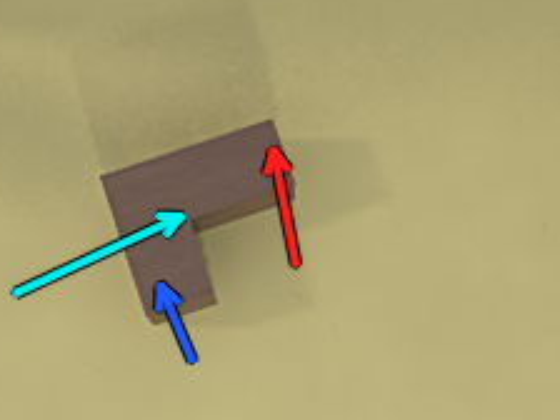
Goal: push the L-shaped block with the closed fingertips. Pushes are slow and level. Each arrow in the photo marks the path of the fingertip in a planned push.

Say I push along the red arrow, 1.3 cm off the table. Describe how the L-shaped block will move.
It slides, and turns counterclockwise by about 30° (seen from above).
